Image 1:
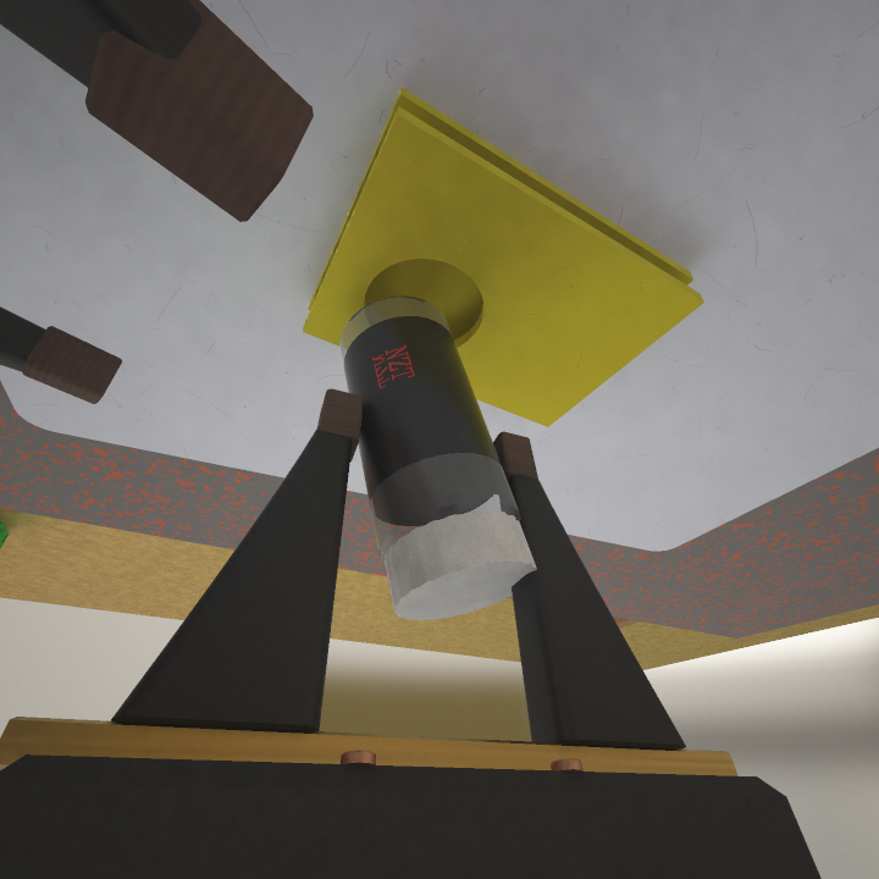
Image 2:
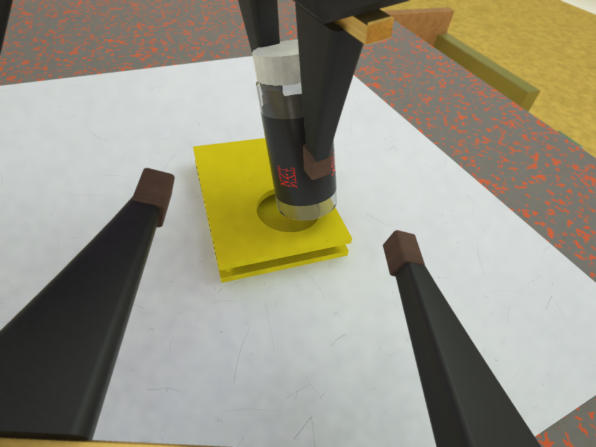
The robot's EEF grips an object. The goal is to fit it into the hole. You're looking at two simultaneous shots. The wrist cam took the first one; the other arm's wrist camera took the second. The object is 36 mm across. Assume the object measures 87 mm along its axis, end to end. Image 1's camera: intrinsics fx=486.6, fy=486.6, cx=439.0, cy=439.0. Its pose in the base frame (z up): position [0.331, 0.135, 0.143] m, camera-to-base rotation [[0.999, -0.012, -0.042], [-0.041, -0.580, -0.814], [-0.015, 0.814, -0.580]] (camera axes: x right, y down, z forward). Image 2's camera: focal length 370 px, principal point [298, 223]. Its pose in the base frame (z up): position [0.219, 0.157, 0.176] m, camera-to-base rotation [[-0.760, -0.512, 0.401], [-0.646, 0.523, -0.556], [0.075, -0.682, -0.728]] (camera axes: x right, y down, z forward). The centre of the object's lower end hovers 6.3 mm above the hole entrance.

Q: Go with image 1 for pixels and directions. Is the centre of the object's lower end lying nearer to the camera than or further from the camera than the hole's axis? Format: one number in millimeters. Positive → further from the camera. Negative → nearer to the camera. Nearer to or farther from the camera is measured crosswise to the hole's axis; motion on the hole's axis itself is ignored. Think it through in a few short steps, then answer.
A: Image 1: leading end at [394, 337], hole at [423, 311]
Image 2: leading end at [307, 204], hole at [288, 208]
Let g be the gap along the axis, d the offset away from image 1's camera, and s the offset to the right in image 1
s ≈ -9.1 mm
In image 1 it looks 8.8 mm out along the axis: 0.64 g + 0.77 d + 0.03 s = 8.8
In image 2 it looks 11.1 mm across the axis (right is positive): 0.73 d - 0.68 s = 11.1
Solving: g = 6.1 mm, d = 6.7 mm
=> 6.7
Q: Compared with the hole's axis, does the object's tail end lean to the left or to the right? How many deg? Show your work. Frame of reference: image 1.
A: Leading end at [394, 337]
50 mm back along its center line: [429, 460]
If it were straight, that would be at [381, 464]
The difference has a component of 47.4 px to the right
At about 3.68 px/mm, that's 47.4 / 3.68 = 12.9 mm
Its tail end leans asin(12.9 / 50) = 15° that way, so its leading end points to the left
=> right, 15°
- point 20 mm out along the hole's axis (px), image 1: [421, 354]
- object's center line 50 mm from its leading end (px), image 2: [298, 125]
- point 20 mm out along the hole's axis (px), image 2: [290, 183]
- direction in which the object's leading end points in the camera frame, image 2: [0.11, 0.80, 0.59]
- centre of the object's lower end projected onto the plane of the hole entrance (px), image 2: [306, 212]
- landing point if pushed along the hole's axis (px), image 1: [395, 324]
